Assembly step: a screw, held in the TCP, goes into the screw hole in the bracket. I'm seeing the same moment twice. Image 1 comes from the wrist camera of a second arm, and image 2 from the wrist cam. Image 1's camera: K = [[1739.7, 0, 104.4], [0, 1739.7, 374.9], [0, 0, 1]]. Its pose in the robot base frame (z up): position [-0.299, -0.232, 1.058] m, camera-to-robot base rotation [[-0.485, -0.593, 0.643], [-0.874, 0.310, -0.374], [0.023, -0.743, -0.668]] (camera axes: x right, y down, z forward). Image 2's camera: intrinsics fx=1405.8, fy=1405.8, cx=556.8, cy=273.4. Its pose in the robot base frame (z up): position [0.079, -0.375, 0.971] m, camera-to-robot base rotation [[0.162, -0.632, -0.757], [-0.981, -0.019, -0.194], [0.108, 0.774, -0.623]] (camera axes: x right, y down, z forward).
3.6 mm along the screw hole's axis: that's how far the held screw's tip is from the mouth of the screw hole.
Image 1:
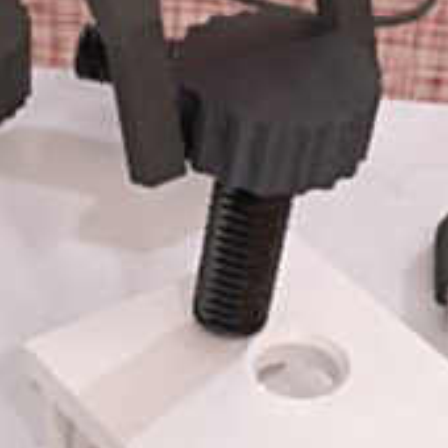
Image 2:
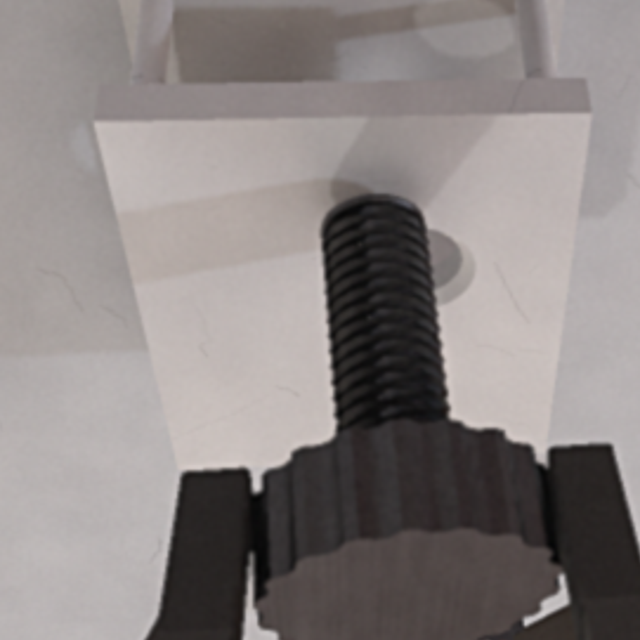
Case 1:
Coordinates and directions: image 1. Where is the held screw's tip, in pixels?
(229, 315)
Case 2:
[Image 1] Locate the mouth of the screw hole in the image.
(297, 362)
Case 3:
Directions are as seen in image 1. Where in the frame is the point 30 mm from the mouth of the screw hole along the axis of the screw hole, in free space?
(312, 243)
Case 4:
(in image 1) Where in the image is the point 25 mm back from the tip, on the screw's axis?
(248, 217)
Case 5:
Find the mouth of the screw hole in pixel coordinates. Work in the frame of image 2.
(409, 271)
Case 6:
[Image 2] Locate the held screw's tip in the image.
(373, 224)
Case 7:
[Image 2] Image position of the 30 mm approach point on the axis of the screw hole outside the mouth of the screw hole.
(417, 431)
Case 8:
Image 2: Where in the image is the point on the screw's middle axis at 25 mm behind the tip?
(387, 367)
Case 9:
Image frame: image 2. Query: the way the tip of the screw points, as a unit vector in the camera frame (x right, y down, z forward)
[-0.16, -0.81, 0.57]
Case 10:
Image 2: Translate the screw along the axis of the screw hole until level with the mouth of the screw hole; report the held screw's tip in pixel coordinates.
(372, 206)
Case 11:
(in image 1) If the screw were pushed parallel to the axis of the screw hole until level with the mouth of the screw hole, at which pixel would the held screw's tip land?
(228, 329)
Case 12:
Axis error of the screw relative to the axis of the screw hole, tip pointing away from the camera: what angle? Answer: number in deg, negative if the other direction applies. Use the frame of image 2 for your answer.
-3
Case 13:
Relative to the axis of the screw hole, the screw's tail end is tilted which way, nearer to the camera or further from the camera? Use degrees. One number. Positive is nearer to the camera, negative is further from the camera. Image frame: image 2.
-3
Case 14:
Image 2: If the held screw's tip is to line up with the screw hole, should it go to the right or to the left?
Right
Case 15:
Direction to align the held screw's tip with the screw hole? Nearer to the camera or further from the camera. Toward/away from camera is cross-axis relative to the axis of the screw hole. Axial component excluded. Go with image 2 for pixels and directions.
Further
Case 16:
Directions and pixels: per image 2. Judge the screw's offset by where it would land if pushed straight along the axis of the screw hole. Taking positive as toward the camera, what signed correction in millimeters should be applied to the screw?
-16 mm
